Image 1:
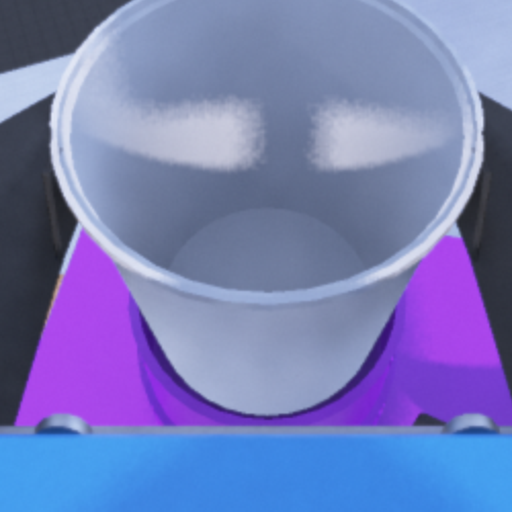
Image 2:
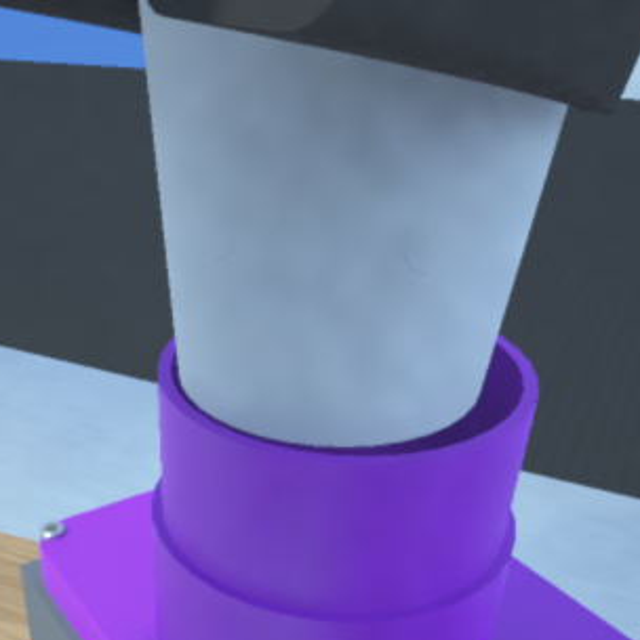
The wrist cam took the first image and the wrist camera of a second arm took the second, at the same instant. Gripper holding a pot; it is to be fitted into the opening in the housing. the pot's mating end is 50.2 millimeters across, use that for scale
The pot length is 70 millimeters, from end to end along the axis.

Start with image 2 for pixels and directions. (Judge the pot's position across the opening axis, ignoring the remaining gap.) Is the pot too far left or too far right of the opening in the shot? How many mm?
Left, 3 mm
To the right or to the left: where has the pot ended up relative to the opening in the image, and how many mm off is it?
To the left, 3 mm
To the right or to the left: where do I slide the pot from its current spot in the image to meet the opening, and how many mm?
To the right, 3 mm
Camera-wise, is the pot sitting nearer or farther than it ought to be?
nearer
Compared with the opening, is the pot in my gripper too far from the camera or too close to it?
It's too close to the camera.
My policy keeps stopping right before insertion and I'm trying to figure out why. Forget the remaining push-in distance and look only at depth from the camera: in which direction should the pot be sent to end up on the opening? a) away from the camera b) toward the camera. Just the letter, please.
a
